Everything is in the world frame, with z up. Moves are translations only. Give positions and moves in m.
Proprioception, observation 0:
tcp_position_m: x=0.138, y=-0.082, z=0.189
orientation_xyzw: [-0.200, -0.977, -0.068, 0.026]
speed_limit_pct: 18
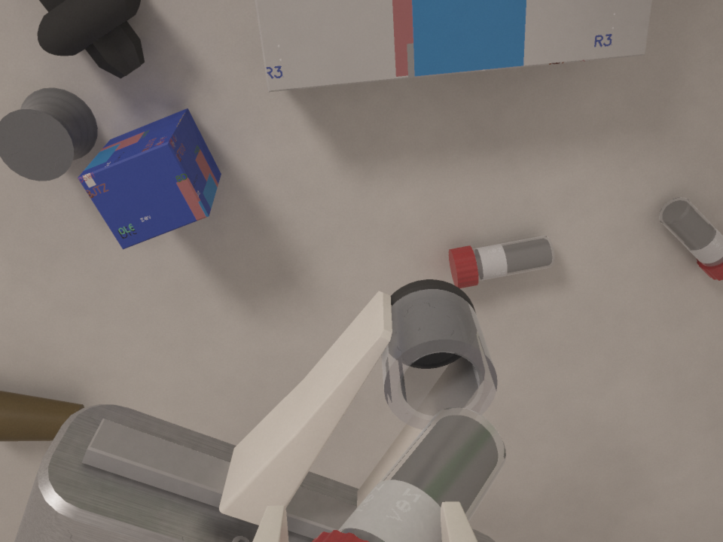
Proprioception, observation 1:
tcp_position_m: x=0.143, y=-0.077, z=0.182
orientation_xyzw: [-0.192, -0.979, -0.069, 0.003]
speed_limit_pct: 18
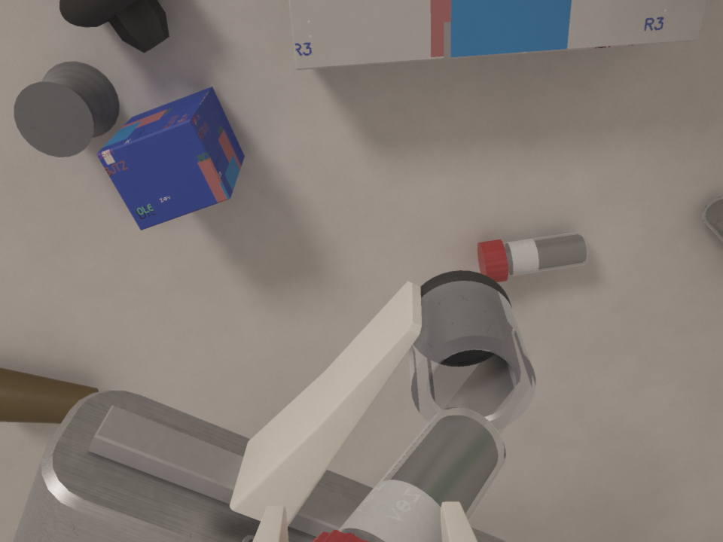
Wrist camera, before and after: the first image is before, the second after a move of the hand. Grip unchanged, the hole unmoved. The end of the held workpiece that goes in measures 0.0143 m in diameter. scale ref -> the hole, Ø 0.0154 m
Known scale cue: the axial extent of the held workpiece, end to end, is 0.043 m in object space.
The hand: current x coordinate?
0.143 m

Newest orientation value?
[-0.192, -0.979, -0.069, 0.003]

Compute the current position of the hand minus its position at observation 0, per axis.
x=0.005, y=0.005, z=-0.007

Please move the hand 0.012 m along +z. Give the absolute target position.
x=0.143, y=-0.077, z=0.194
